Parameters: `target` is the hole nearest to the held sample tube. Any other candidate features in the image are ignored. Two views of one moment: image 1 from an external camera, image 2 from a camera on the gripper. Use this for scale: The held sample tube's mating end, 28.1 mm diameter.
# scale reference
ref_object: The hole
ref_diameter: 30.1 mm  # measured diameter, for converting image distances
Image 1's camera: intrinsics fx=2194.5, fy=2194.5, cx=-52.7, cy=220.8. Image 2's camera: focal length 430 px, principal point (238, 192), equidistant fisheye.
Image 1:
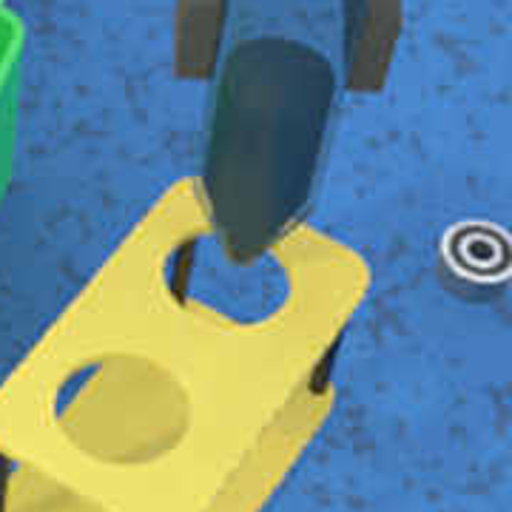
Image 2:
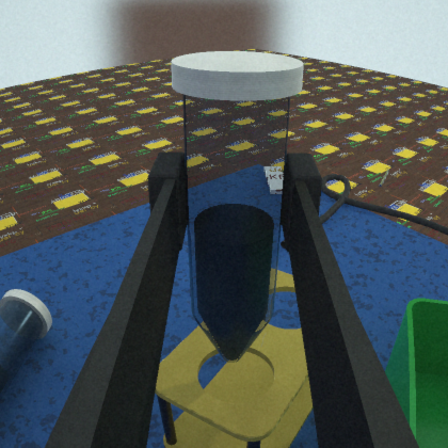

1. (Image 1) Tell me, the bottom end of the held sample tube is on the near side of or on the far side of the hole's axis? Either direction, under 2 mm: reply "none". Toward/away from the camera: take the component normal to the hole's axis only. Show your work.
Image 1: tip at (240, 256), hole at (227, 274)
Image 2: tip at (231, 355), hole at (236, 372)
Let g be the gap along the axis, d the offset away from image 1's camera, and s the offset to the right in image 1
s ≈ 2.0 mm
In image 1 it looks 4.6 mm out along the axis: 0.63 g + 0.77 d = 4.6
In image 2 it looks 6.4 mm out along the axis: 0.64 g - 0.76 d + 0.13 s = 6.4
Solving: g = 8.5 mm, d = -1.0 mm
=> none
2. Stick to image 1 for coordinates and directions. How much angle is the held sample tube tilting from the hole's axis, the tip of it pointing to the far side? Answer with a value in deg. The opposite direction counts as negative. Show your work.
Tip at (240, 256)
50 mm back along its center line: (272, 107)
If it were straight, that would be at (273, 108)
The difference has a component of 1.1 px to the far side
At about 3.44 px/mm, that's 1.1 / 3.44 = 0.3 mm
Its top leans asin(0.3 / 50) = 0° that way
=> 0
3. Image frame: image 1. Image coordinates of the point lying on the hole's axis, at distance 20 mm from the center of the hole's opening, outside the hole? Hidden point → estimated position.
(239, 219)
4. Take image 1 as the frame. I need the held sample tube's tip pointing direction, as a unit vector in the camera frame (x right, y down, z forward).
[-0.03, 0.64, 0.76]
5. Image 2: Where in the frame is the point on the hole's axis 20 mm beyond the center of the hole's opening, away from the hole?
(236, 337)
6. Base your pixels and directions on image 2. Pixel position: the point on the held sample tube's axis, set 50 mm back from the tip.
(233, 247)
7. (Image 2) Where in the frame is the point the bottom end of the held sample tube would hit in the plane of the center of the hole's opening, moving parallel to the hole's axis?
(231, 370)
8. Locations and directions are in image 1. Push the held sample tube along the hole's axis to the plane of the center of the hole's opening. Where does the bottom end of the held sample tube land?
(234, 279)
